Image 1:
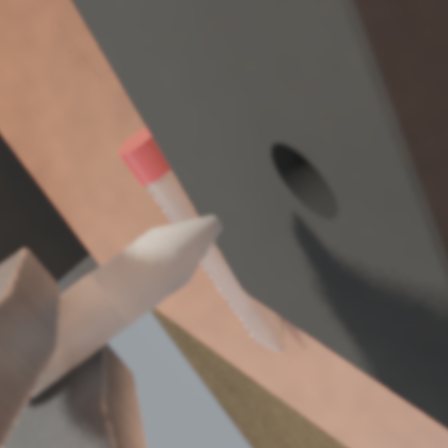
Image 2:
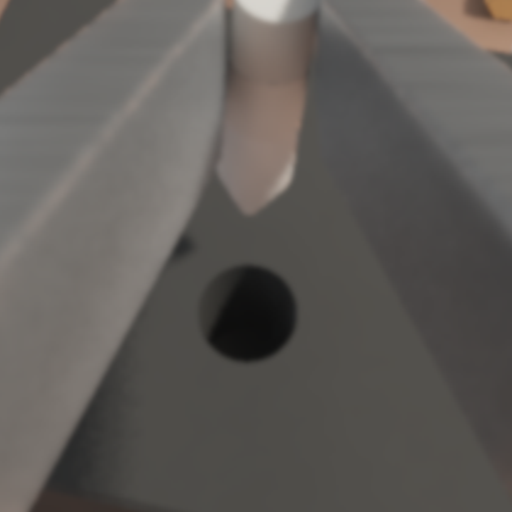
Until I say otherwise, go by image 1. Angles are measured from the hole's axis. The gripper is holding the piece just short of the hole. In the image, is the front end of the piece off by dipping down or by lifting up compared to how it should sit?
down
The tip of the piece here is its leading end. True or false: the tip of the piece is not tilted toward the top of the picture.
True
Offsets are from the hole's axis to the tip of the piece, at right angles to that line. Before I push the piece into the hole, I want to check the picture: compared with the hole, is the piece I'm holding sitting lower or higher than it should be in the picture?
higher
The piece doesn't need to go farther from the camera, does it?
No, it doesn't.
